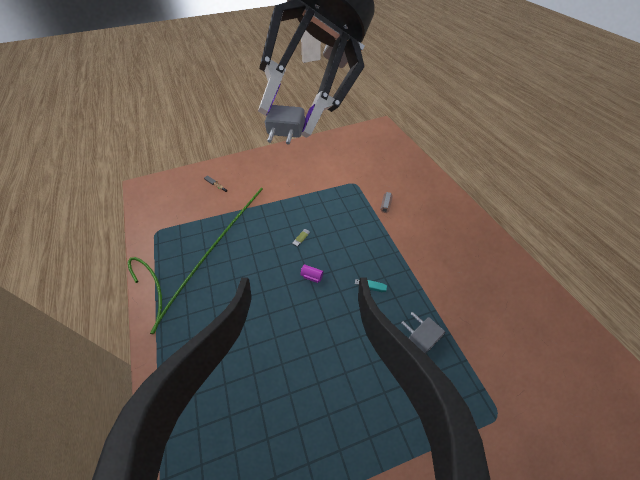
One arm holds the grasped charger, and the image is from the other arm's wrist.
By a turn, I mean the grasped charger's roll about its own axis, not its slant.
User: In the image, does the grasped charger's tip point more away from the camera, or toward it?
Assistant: Toward
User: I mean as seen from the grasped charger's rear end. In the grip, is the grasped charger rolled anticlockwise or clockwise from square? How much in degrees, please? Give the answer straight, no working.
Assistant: 30 degrees clockwise
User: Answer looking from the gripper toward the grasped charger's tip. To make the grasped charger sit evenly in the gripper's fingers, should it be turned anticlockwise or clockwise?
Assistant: Anticlockwise
